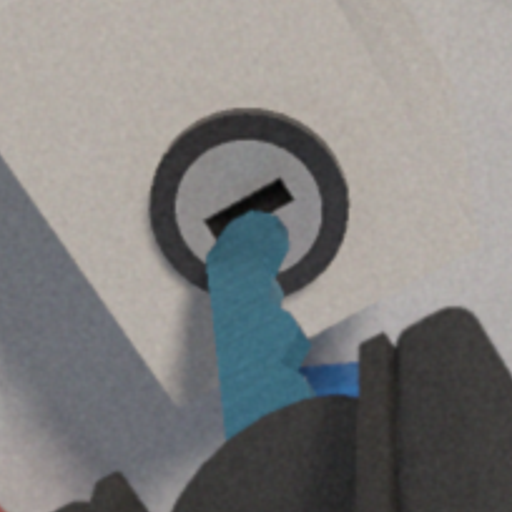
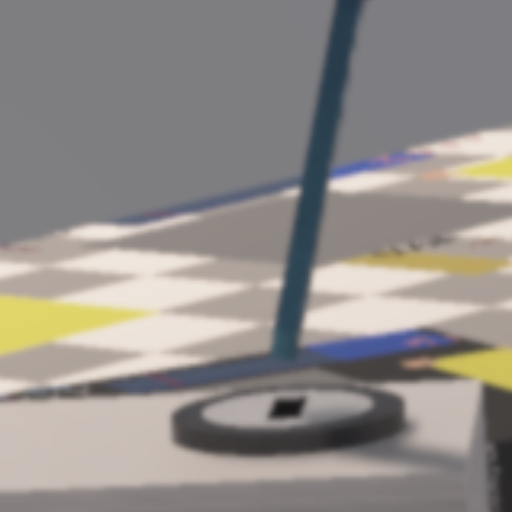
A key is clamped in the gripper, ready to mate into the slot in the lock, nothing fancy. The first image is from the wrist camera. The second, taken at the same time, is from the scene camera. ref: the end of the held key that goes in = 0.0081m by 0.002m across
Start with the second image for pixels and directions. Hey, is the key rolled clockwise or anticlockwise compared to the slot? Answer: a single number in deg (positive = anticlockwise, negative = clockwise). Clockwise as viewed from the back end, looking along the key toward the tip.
0
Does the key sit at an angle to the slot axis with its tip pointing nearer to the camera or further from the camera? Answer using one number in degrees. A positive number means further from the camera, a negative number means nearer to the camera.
0
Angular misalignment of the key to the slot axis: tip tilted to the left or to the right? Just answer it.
left
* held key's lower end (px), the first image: [246, 225]
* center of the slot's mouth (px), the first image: [248, 210]
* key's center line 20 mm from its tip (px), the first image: [264, 349]
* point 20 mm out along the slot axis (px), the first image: [233, 290]
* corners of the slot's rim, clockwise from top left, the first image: [202, 220], [280, 176], [295, 200], [217, 243]
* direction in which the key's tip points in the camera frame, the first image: [-0.12, -0.57, 0.82]
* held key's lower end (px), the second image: [283, 356]
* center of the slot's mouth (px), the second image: [287, 408]
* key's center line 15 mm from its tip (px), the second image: [316, 180]
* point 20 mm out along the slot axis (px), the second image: [271, 170]
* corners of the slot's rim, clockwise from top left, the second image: [274, 398], [308, 397], [299, 419], [265, 421]
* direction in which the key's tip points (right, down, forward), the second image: [-0.15, 0.96, 0.25]
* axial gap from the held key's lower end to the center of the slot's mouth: 4.4 mm
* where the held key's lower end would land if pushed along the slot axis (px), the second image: [286, 408]
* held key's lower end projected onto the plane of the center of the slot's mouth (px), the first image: [249, 209]
